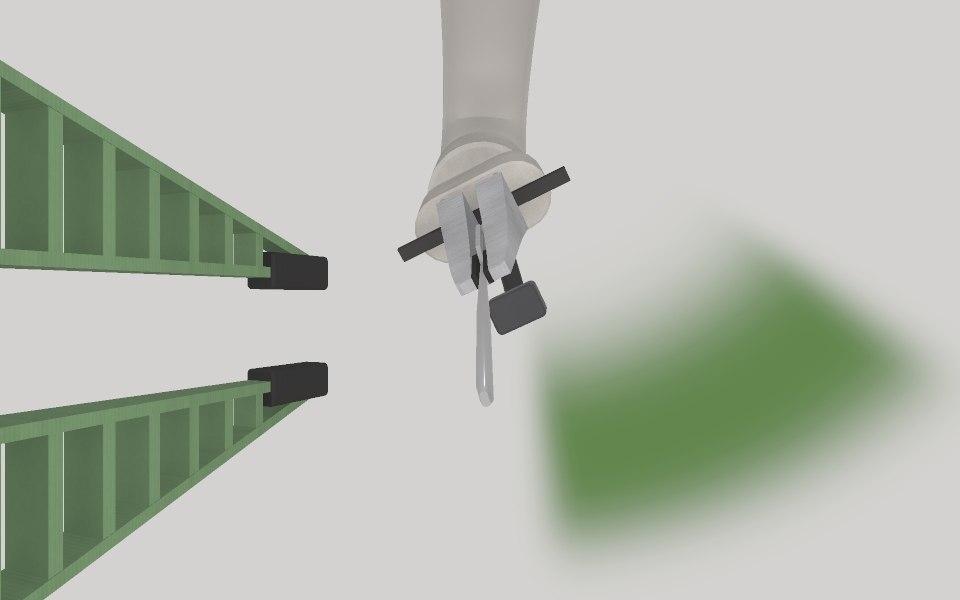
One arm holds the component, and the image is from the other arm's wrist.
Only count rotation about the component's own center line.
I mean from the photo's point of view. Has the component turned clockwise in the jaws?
Yes
